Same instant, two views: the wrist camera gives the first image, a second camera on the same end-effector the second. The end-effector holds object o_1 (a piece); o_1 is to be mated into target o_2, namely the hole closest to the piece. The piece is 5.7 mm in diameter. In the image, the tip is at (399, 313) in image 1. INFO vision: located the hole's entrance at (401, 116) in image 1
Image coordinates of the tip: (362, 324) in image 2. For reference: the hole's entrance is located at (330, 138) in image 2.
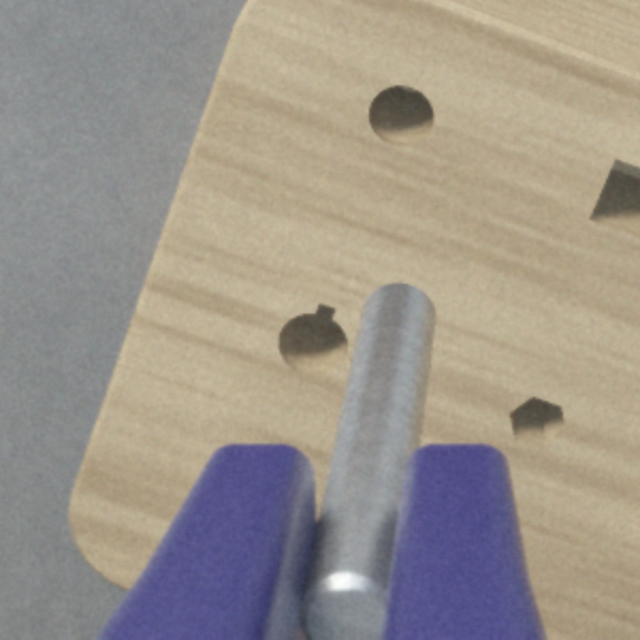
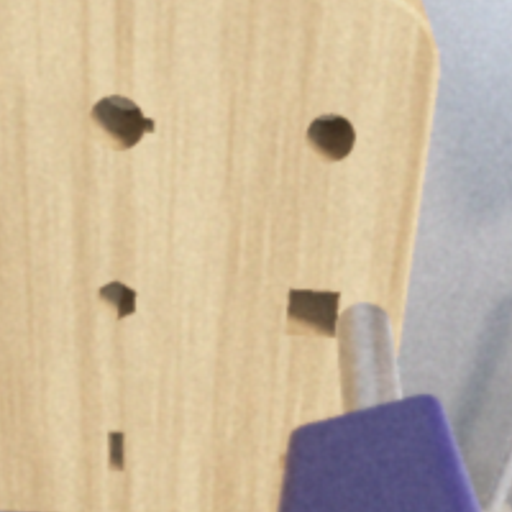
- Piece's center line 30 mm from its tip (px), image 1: (361, 542)
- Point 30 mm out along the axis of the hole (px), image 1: (366, 249)
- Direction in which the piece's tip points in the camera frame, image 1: [0.00, -0.34, 0.94]
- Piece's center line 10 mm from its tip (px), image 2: (368, 375)
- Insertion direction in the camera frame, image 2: [0.01, -0.60, 0.80]
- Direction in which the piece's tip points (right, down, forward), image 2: [0.00, -0.62, 0.79]
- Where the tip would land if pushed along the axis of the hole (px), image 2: (344, 165)
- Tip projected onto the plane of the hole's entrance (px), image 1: (441, 109)
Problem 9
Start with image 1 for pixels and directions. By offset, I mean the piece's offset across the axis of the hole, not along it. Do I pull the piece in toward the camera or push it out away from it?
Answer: Push it out away from the camera, 1.7 mm.
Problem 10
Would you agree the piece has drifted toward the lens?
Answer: Yes
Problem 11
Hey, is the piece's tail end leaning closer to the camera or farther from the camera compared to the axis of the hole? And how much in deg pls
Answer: 0°
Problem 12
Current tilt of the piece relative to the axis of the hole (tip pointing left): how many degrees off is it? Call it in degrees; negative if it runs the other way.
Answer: +1
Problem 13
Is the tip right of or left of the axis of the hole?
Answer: Right
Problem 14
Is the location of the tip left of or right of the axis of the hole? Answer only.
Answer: Right
